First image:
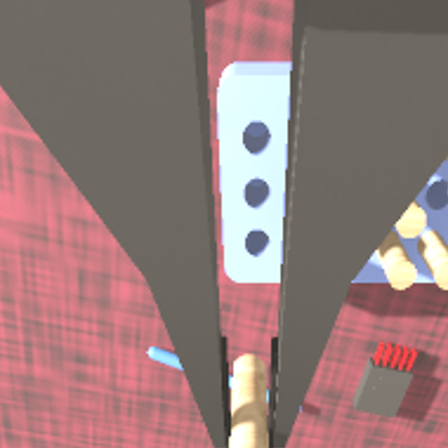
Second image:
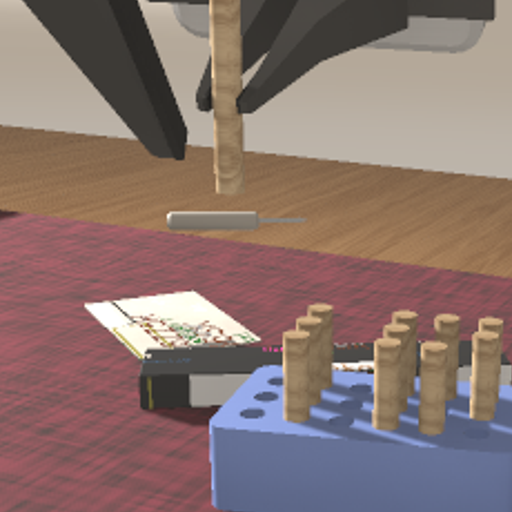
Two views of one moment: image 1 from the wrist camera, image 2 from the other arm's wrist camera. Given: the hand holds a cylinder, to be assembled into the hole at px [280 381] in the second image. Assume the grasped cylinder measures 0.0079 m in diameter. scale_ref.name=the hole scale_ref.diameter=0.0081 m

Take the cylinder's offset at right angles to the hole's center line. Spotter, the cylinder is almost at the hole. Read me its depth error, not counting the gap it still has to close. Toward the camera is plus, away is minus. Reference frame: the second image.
+31 mm
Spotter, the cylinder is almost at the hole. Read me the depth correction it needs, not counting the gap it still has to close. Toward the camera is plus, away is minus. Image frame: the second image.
-31 mm
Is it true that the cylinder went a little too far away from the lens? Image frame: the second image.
No
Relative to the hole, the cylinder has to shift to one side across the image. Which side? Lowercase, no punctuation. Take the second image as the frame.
right
